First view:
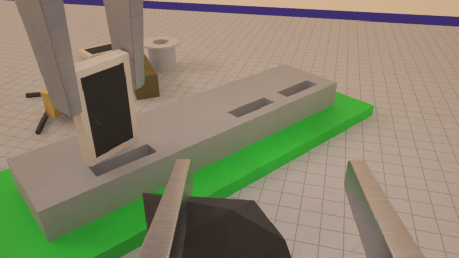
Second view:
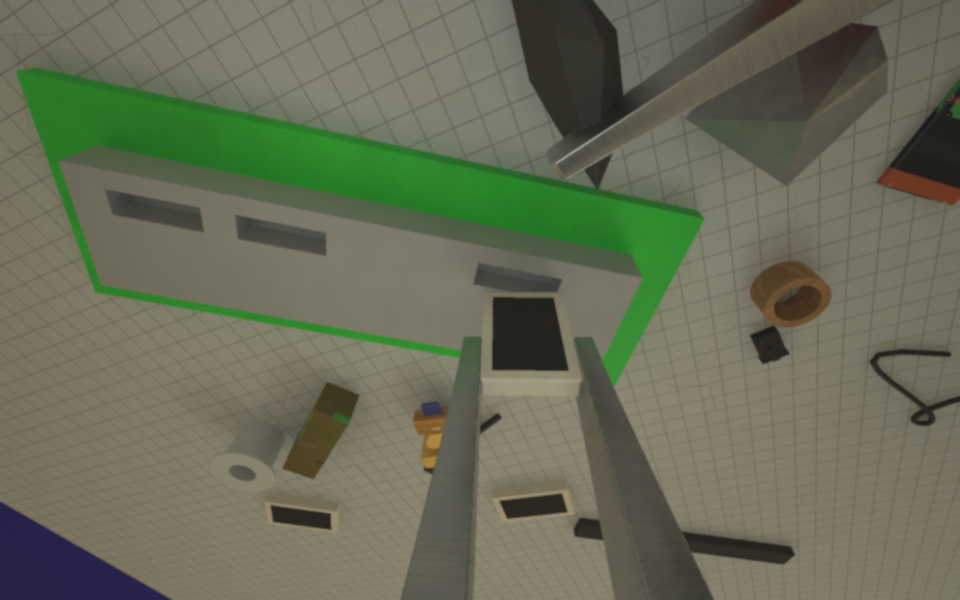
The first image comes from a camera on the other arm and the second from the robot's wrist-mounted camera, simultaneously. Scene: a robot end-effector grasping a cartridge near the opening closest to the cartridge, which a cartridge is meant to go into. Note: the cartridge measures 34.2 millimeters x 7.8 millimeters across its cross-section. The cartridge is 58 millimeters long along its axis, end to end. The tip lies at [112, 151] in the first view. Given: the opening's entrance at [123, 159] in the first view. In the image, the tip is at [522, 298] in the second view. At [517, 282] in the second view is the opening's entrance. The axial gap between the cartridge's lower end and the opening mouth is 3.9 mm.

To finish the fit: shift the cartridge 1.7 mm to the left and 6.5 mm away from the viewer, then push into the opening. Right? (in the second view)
No. That move goes the wrong way. Swing the cartridge's rear end 3.1° away from the viewer, pivoting on its tip. Roll it 12.4° clockwise, as seen from its rear end. Move the cartridge 1.7 mm to the left and 6.5 mm toward the viewer. Then slide it straight in.
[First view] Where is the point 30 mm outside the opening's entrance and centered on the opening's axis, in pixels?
[115, 114]
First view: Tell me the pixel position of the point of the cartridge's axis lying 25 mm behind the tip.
[106, 115]
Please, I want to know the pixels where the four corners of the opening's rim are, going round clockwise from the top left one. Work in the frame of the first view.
[88, 167], [146, 143], [156, 151], [96, 176]
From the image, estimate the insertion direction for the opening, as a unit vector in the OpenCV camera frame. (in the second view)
[0.04, -0.57, 0.82]
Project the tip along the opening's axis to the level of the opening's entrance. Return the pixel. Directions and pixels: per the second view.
[521, 294]
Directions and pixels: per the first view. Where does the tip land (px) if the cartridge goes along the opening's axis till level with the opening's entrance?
[113, 157]
